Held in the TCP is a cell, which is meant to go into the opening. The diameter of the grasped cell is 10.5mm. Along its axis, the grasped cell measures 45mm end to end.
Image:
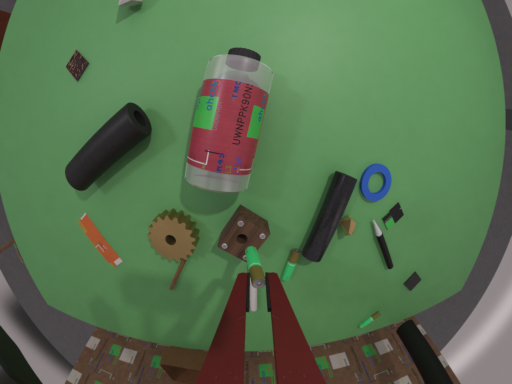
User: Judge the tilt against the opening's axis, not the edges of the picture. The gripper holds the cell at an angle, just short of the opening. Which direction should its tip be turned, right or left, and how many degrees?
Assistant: Right, 7 degrees
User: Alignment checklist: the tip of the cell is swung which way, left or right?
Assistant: left
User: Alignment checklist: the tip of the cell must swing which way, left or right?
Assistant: right
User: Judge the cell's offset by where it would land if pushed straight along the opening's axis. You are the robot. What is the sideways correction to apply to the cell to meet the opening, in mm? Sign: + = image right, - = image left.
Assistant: -8 mm
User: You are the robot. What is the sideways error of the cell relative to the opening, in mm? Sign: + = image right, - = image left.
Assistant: +8 mm
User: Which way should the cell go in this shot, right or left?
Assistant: It should go left.
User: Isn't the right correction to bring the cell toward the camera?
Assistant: Yes
